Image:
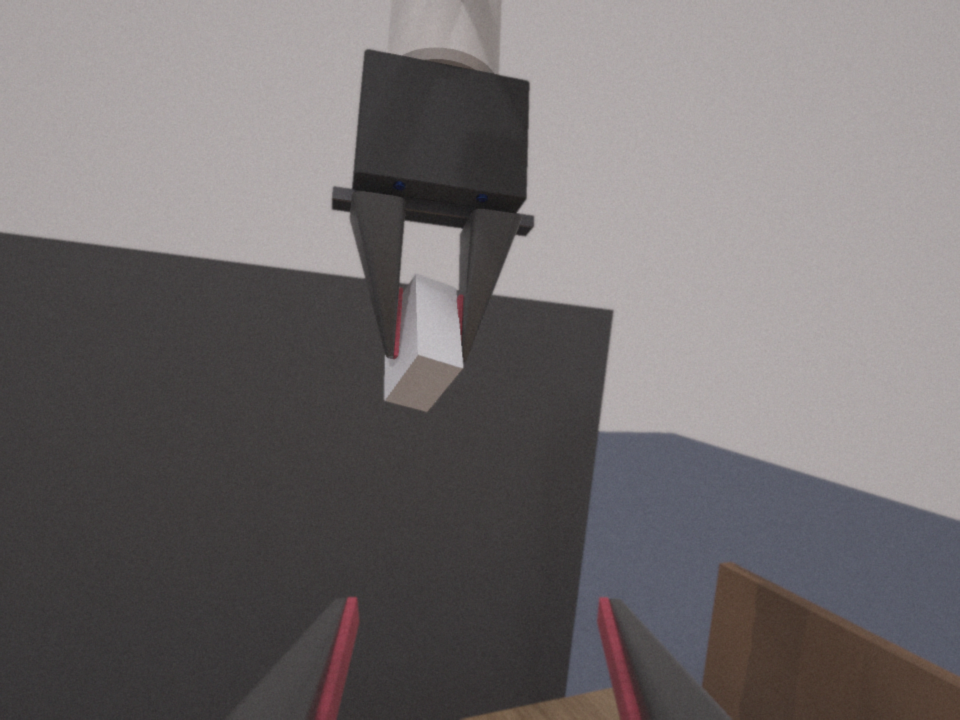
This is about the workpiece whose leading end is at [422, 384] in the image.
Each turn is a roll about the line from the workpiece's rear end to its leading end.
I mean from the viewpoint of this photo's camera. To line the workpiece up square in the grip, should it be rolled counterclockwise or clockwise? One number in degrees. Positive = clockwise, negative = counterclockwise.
-17

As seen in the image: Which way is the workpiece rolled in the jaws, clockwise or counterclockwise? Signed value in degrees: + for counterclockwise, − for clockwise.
-17

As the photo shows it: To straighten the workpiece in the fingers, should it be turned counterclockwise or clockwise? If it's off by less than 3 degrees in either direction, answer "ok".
Counterclockwise

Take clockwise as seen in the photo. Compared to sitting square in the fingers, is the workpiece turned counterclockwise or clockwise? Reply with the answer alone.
Clockwise
